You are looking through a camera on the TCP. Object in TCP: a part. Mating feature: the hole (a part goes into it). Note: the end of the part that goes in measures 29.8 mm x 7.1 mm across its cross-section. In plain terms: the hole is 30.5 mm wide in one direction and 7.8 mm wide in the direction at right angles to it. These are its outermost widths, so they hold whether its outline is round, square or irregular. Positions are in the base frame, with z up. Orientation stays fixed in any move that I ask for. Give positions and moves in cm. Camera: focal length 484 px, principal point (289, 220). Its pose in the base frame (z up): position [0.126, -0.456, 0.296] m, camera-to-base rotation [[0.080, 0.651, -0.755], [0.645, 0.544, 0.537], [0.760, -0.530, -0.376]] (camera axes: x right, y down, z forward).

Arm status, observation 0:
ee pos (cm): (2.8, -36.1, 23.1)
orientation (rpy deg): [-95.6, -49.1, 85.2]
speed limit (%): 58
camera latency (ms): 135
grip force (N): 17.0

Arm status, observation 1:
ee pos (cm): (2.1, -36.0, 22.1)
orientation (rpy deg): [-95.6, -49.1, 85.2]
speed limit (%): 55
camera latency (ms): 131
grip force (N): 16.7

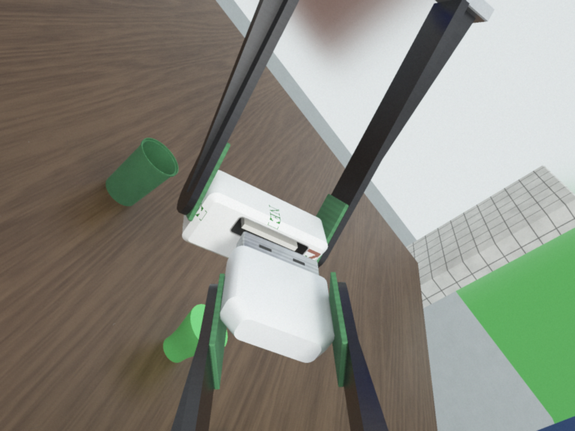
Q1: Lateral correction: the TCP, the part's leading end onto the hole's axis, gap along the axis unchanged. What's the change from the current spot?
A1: (0.0, -0.1, -0.1)
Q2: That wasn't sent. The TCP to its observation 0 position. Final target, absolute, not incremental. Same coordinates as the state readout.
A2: (2.8, -36.1, 23.1)
